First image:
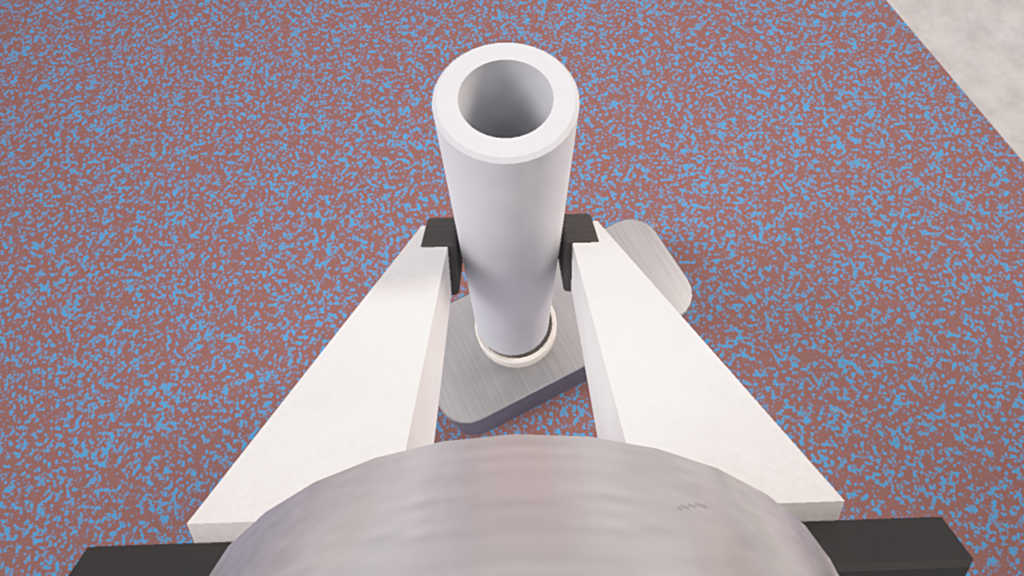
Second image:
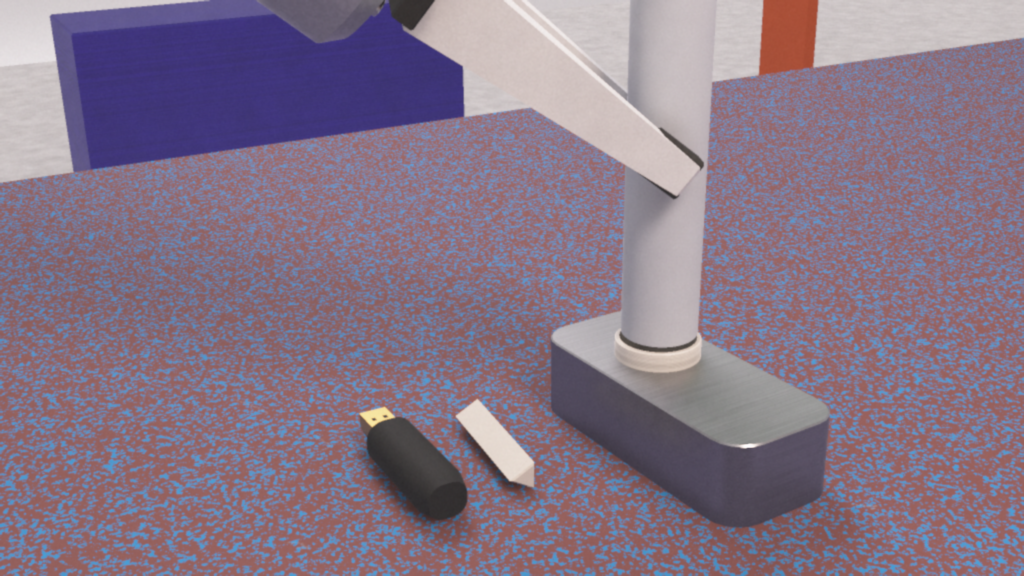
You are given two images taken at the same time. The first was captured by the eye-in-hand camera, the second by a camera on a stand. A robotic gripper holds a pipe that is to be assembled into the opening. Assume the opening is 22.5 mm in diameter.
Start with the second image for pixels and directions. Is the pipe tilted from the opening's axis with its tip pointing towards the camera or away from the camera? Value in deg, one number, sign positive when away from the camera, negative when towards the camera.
3
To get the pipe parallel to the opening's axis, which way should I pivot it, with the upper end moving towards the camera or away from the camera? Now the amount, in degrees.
Away, 3 degrees
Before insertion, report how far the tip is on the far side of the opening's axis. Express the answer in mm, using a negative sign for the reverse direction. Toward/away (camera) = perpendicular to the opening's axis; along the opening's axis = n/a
1.0
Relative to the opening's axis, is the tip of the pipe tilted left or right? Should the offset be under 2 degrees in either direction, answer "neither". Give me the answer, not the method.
neither
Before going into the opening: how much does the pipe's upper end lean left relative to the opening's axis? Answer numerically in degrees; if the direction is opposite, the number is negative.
0
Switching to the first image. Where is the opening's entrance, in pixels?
(515, 322)
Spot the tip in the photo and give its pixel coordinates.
(512, 319)
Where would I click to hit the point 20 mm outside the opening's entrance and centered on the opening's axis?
(511, 299)
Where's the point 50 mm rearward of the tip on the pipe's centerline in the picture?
(510, 250)
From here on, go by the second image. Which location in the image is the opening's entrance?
(658, 336)
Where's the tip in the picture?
(659, 329)
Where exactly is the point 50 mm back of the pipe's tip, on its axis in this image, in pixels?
(666, 165)
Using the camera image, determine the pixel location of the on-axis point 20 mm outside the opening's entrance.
(660, 271)
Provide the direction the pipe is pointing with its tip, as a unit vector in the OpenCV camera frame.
[0.01, 0.91, 0.42]
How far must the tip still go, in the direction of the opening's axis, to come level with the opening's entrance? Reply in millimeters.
1.6 mm
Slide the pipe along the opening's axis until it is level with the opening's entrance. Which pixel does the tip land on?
(658, 334)
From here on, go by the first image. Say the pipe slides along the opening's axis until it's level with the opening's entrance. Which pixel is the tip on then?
(512, 321)
